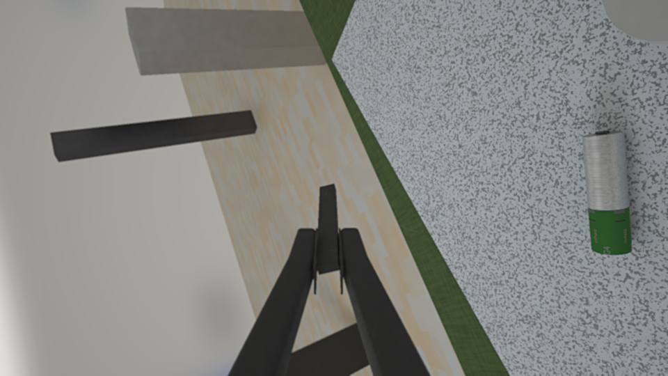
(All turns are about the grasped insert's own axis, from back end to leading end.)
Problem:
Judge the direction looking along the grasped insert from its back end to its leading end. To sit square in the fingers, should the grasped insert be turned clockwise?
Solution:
yes
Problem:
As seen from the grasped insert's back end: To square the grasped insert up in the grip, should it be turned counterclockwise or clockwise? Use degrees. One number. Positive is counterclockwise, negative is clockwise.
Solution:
-15
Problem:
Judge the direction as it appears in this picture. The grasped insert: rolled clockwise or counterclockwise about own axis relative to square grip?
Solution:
counterclockwise
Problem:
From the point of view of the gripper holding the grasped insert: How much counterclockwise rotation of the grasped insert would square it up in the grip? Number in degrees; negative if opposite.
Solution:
-15
